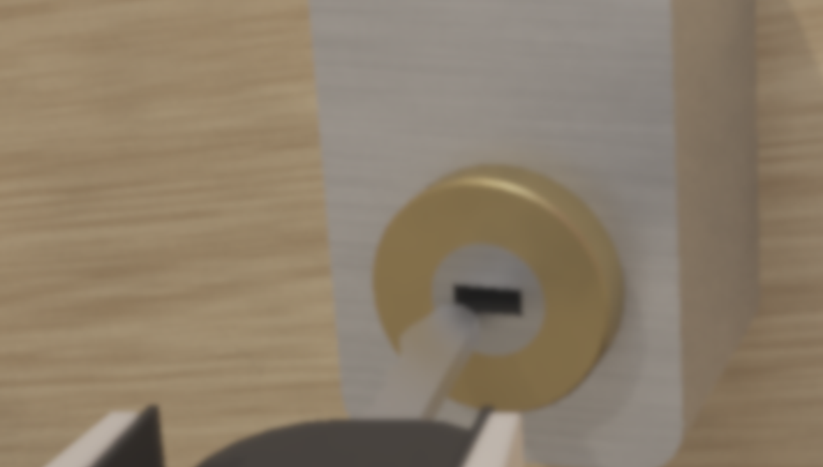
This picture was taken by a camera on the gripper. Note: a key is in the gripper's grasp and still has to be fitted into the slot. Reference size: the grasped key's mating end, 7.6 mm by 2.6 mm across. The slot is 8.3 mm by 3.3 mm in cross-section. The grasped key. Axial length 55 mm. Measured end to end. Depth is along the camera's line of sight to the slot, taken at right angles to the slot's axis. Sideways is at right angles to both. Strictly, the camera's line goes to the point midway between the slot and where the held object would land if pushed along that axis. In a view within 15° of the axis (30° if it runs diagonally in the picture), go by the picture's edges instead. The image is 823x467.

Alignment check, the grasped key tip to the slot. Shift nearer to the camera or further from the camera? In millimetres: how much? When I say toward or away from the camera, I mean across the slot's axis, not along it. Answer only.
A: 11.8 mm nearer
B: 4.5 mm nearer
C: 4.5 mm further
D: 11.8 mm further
B

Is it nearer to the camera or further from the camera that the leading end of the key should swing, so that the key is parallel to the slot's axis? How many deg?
8 degrees nearer

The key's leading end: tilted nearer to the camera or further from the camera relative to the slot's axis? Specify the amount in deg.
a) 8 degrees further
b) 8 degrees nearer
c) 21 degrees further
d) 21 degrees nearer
a

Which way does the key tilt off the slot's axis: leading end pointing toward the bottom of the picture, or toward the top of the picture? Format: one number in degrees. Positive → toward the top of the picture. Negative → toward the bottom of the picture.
7

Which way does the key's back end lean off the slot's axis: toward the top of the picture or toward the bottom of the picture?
Down

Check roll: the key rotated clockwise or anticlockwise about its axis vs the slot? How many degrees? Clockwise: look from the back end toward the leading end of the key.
0 degrees

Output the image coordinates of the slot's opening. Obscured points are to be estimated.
(488, 299)

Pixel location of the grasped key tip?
(452, 315)

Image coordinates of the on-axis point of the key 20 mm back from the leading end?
(399, 401)

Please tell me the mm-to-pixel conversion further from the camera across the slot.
7.6

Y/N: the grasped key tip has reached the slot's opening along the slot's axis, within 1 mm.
Yes

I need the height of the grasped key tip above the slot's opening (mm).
0.4

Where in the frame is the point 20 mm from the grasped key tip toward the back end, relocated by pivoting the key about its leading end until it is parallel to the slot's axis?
(364, 401)

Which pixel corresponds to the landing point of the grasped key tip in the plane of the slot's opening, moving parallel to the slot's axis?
(453, 314)
